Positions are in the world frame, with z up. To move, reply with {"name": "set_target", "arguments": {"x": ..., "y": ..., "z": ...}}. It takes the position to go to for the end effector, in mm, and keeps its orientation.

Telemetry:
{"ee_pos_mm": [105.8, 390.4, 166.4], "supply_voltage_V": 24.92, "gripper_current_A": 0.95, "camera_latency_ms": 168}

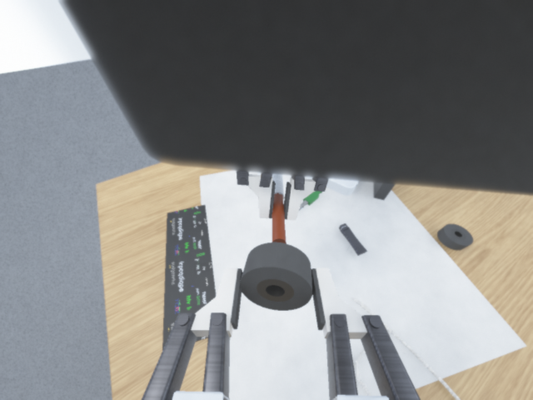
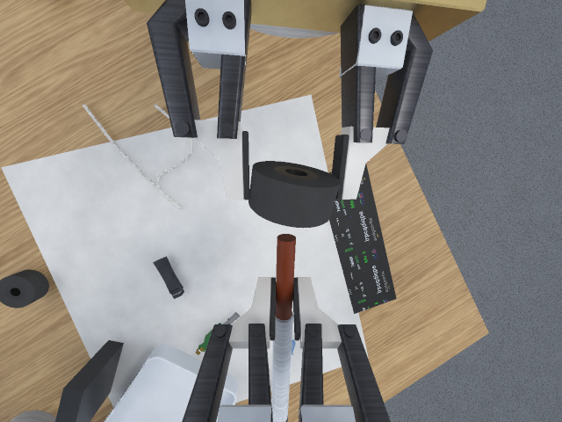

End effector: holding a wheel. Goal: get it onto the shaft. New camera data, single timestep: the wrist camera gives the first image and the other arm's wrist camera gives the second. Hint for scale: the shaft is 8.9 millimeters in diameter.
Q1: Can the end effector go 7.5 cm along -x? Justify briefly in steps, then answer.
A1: Now at [105.8, 390.4, 166.4]
Move by [-75.0, 0.0, 0.0]
x: 105.8 - 75.0 = 30.8
y: 390.4 + 0.0 = 390.4
z: 166.4 + 0.0 = 166.4
=> {"name": "set_target", "arguments": {"x": 30.8, "y": 390.4, "z": 166.4}}
